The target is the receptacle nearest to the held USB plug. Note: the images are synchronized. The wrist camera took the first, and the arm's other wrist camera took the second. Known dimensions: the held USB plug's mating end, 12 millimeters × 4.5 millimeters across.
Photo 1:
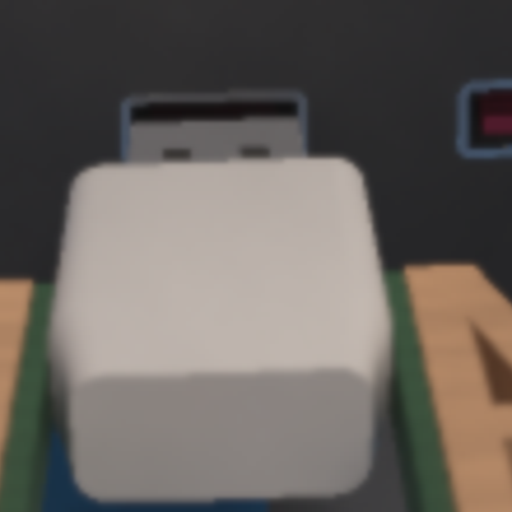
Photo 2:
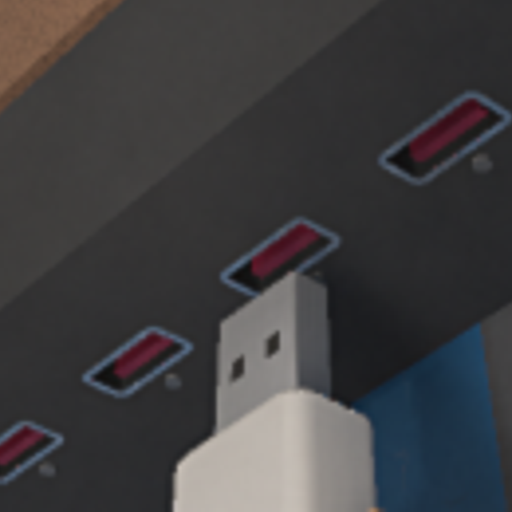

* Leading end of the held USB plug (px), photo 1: (215, 147)
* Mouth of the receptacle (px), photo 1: (214, 131)
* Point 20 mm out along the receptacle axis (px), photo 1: (217, 263)
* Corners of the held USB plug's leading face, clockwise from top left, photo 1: (130, 122), (299, 115), (300, 172), (133, 178)
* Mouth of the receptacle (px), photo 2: (279, 258)
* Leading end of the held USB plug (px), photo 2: (272, 304)
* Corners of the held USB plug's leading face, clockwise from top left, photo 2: (219, 322), (294, 267), (327, 285), (252, 338)
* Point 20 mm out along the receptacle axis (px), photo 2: (280, 485)
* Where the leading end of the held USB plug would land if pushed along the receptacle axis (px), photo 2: (272, 254)
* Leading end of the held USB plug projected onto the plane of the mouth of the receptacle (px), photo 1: (215, 119)
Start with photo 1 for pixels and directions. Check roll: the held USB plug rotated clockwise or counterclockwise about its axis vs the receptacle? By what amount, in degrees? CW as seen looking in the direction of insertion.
0°
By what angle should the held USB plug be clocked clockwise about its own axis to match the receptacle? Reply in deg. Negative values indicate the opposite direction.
0
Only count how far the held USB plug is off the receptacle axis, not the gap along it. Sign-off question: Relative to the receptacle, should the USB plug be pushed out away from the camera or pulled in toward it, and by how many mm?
Out away from the camera, 1.0 mm
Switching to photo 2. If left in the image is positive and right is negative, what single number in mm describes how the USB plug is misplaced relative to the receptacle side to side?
+0.7 mm
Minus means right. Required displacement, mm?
-0.7 mm
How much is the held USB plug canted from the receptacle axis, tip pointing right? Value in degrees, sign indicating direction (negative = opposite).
0
